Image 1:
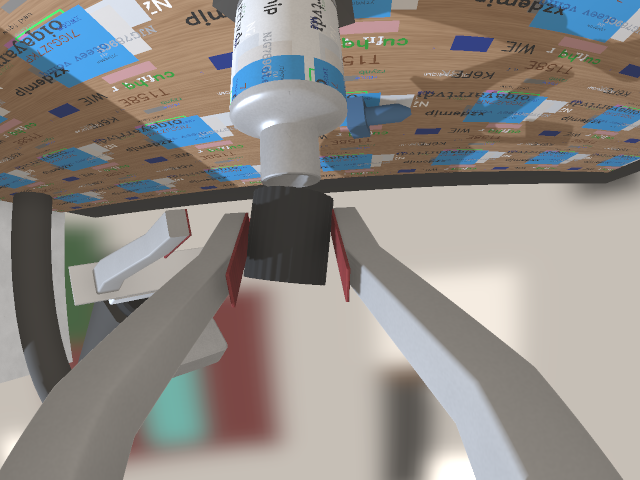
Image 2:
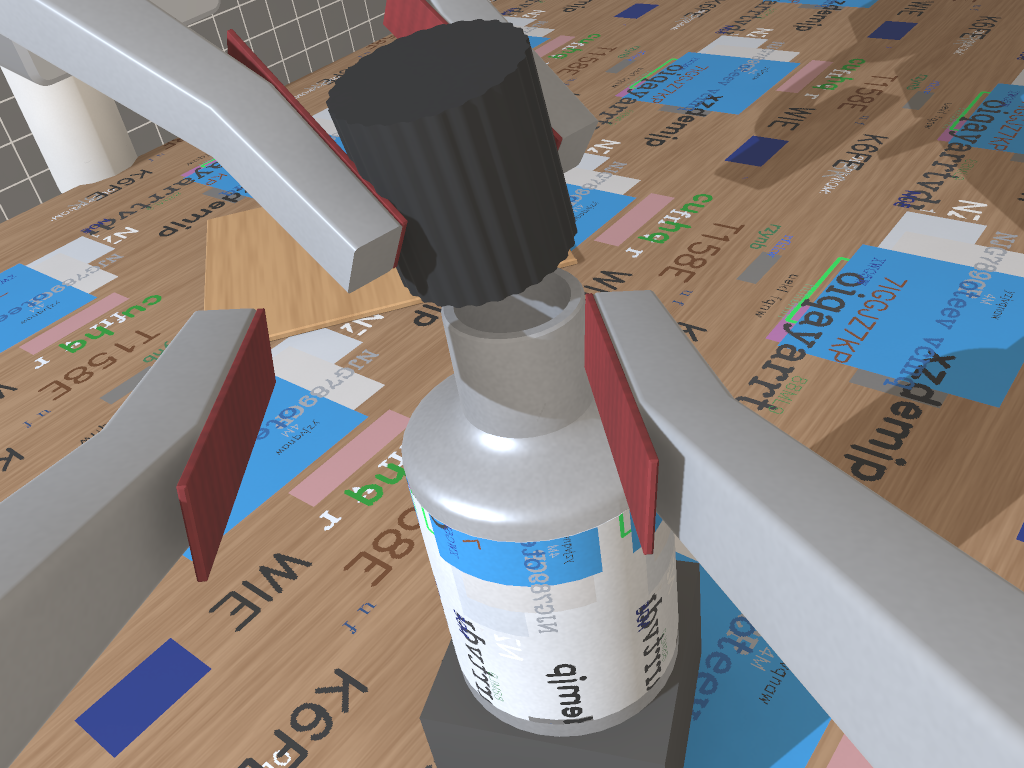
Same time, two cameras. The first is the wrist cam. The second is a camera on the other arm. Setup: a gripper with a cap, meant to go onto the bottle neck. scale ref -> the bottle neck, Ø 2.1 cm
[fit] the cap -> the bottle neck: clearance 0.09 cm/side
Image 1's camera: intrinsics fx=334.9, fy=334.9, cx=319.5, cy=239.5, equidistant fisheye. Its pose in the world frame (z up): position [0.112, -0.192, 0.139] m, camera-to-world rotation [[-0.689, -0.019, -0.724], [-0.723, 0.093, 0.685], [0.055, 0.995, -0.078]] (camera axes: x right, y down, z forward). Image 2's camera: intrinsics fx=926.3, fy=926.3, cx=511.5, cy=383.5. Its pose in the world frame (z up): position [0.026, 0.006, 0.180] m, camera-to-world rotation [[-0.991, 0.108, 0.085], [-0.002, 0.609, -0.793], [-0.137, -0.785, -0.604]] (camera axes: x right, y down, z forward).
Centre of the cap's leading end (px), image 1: (293, 196)
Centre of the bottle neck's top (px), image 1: (290, 181)
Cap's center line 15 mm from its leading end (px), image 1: (288, 241)
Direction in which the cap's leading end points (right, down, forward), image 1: [0.10, -0.99, 0.10]
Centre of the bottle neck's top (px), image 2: (512, 298)
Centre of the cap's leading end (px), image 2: (487, 247)
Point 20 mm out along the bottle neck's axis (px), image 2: (491, 171)
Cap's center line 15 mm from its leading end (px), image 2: (456, 157)
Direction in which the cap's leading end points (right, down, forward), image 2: [0.26, 0.70, 0.66]
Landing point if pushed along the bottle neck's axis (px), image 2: (494, 285)
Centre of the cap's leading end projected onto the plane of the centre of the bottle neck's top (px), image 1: (292, 177)
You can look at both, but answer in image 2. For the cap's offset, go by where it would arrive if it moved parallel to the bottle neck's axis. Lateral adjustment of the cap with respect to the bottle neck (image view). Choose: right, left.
Right
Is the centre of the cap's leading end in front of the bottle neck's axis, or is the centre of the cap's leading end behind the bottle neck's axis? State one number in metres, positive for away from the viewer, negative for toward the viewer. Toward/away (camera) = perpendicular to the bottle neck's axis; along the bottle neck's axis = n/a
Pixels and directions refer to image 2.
0.0044
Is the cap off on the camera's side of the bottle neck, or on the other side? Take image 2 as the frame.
the other side
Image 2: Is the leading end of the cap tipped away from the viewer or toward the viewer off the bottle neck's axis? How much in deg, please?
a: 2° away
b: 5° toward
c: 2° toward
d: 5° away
d
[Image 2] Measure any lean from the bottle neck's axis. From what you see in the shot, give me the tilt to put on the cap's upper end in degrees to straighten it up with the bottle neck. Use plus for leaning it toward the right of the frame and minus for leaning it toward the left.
8°
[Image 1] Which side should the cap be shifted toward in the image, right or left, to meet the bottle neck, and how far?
Left, 0.8 mm
